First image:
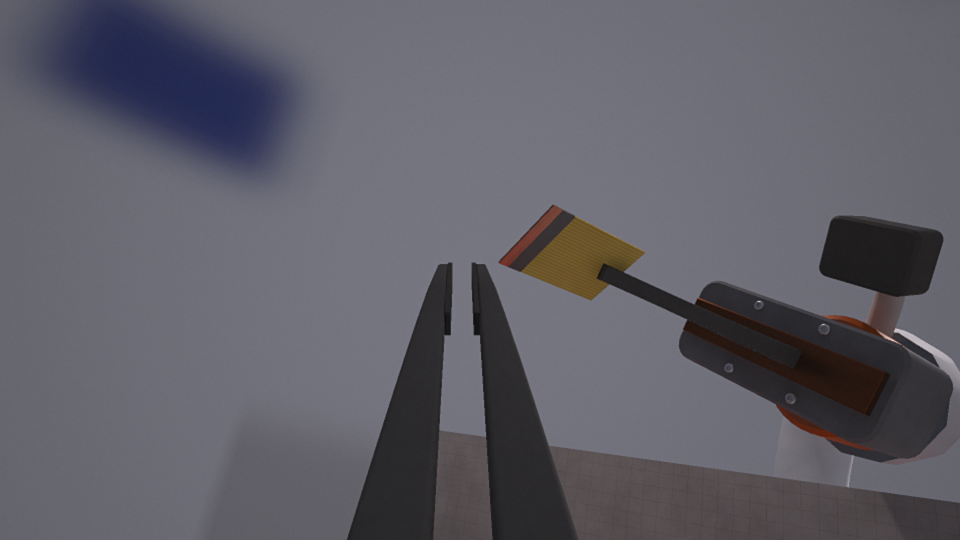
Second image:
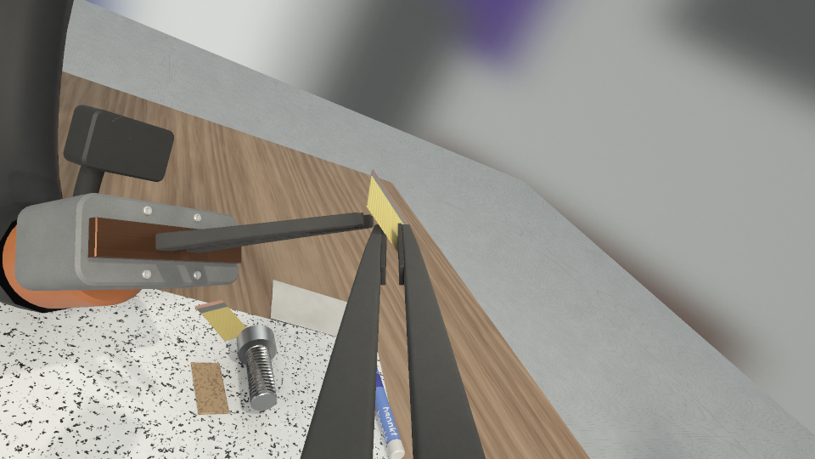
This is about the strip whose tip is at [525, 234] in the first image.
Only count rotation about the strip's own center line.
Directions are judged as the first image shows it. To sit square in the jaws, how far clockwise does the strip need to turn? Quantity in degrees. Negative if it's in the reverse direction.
-32
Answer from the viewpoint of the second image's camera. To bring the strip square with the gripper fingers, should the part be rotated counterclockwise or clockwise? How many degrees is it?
Clockwise, 32°
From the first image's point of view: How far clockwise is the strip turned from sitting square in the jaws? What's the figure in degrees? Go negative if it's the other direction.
32
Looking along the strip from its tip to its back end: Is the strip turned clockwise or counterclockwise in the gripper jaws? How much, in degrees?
Clockwise, 32°
